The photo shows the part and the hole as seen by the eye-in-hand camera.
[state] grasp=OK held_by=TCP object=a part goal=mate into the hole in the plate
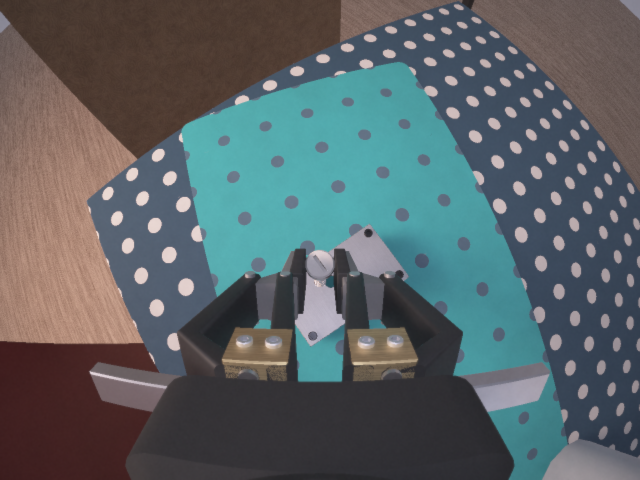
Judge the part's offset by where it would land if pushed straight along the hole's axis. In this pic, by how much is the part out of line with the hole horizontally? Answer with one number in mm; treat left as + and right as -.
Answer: +7 mm
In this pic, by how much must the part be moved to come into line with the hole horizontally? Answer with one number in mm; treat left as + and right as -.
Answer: -7 mm
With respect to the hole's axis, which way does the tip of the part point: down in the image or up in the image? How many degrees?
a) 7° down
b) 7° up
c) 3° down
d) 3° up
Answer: c
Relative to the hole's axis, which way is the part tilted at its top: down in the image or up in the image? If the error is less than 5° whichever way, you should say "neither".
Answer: neither
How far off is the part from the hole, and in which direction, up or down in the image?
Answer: 2 mm down
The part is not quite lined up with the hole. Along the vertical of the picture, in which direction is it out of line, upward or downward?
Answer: Downward
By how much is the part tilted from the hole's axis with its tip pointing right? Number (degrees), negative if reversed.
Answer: -1
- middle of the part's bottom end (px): (319, 281)
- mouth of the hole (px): (330, 281)
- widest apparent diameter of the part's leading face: 12 px
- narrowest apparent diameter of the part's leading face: 11 px
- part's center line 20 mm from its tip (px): (319, 275)
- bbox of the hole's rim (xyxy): [324, 275, 337, 287]
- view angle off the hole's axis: 8°
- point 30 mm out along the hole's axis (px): (331, 274)
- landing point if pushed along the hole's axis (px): (320, 284)
